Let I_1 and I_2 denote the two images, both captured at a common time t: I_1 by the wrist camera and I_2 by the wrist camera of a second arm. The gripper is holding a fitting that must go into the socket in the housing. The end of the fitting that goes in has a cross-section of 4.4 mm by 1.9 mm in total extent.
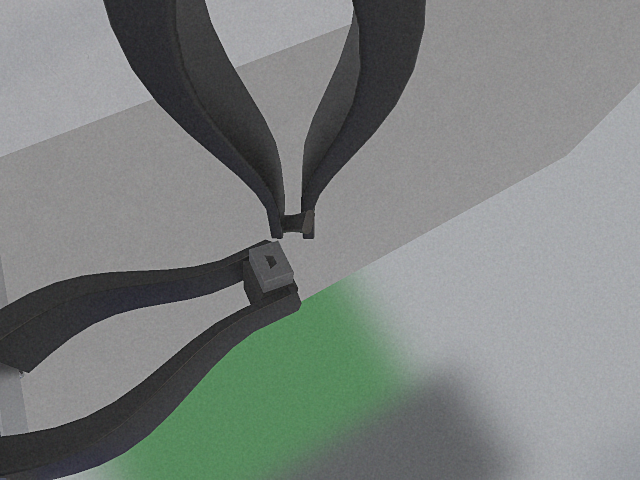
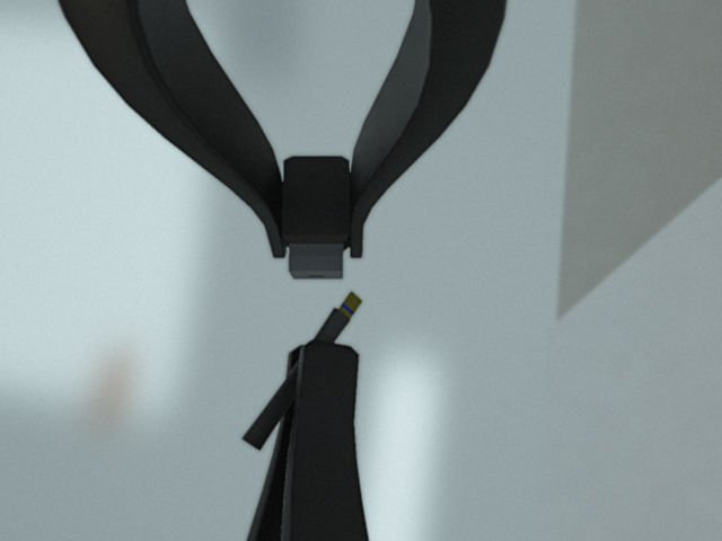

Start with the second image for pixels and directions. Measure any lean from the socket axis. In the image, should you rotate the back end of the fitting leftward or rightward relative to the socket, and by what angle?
Rightward, 34°
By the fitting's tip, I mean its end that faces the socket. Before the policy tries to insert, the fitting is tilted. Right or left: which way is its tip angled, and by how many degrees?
Right, 34 degrees
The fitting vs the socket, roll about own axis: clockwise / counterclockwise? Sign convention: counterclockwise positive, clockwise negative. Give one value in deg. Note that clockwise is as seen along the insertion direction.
-33
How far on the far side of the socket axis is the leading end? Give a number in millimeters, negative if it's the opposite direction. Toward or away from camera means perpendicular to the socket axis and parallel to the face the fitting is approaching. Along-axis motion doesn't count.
6.1
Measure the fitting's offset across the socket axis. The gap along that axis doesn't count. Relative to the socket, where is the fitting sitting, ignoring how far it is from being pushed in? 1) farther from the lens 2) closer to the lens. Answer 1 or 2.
1
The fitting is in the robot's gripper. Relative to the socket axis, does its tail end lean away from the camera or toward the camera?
Toward
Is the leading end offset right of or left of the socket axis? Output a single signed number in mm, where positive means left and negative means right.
-9.4
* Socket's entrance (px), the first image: [271, 260]
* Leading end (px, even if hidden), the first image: [279, 224]
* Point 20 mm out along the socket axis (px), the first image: [274, 222]
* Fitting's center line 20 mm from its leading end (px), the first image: [290, 223]
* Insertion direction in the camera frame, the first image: [-0.11, 0.55, 0.83]
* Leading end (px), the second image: [355, 295]
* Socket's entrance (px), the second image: [316, 276]
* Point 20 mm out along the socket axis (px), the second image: [316, 360]
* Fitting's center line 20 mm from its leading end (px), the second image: [309, 361]
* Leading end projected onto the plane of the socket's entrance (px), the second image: [355, 280]
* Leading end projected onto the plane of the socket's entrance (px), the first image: [278, 231]
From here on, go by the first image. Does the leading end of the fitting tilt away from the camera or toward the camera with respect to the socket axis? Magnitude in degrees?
34° away
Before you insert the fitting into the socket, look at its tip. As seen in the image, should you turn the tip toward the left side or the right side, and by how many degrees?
The right side, 9 degrees
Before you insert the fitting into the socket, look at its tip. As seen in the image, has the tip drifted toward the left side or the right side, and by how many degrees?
The left side, 9 degrees
